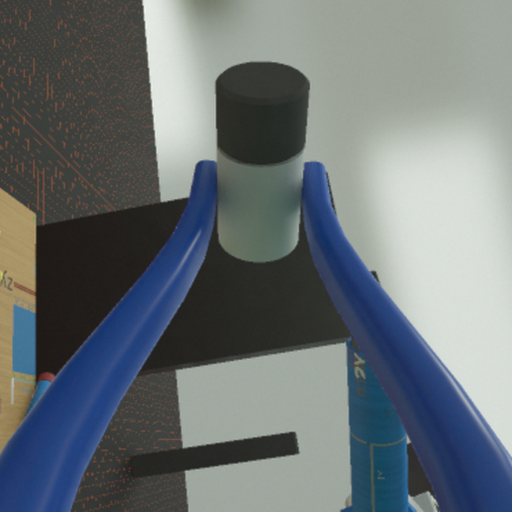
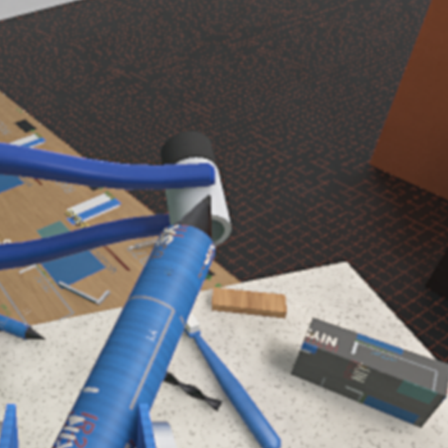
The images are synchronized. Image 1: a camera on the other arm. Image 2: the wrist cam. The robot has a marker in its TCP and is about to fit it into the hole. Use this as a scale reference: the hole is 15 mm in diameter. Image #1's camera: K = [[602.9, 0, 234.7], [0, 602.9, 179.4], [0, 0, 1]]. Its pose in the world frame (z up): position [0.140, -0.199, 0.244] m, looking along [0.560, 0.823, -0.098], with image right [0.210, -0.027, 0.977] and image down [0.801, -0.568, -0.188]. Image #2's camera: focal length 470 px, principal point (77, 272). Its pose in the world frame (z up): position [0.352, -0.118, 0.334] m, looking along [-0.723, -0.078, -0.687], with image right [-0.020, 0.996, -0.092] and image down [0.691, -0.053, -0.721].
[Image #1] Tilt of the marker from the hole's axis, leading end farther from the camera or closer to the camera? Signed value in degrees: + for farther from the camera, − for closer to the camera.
25.3
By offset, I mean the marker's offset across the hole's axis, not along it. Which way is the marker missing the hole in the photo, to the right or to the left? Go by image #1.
It's missing it to the right.
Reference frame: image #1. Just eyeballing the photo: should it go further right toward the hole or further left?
It should go further left.
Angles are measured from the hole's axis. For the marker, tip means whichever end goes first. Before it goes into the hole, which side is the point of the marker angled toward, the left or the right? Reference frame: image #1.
It's angled toward the left.
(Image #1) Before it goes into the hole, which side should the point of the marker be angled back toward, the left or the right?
It should be angled back toward the right.
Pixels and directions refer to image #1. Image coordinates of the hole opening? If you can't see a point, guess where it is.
(258, 235)
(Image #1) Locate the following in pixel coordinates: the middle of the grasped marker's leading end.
(373, 271)
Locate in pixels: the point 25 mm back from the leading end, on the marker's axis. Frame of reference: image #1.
(375, 368)
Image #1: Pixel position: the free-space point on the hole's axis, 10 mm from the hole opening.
(257, 266)
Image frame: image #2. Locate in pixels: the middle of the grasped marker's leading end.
(209, 196)
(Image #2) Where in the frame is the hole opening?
(201, 233)
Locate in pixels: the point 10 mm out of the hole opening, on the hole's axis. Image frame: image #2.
(206, 257)
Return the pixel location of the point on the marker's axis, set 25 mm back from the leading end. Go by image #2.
(178, 264)
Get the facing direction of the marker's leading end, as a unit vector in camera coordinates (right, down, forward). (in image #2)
[0.44, -0.74, 0.51]
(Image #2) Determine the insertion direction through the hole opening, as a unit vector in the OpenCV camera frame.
[0.00, -0.83, 0.56]
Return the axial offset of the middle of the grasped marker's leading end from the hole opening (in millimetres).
9.8
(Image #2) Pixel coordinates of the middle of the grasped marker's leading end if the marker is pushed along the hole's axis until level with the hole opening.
(203, 170)
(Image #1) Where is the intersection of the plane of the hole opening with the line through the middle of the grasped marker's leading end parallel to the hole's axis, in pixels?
(378, 240)
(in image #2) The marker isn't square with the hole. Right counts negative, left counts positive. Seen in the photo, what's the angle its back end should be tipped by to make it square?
-24.6°
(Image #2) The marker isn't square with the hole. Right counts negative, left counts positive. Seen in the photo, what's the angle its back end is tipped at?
24.6°
